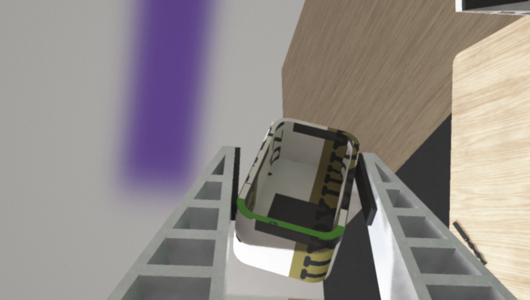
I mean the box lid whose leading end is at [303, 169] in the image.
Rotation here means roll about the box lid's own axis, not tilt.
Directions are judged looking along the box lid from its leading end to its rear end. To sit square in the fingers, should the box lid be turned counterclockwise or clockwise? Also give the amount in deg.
counterclockwise, 16.4°

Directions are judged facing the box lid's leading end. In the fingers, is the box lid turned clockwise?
yes

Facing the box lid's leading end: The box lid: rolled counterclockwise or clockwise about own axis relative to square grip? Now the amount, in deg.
clockwise, 16.4°

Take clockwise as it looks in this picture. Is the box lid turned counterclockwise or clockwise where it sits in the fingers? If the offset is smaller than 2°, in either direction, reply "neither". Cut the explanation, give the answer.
clockwise
